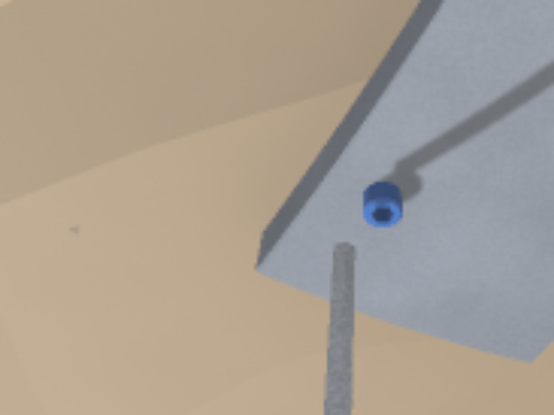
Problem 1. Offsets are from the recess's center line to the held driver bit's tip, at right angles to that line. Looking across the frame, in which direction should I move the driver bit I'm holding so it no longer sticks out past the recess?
To the right.

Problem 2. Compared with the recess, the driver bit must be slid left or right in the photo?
Right
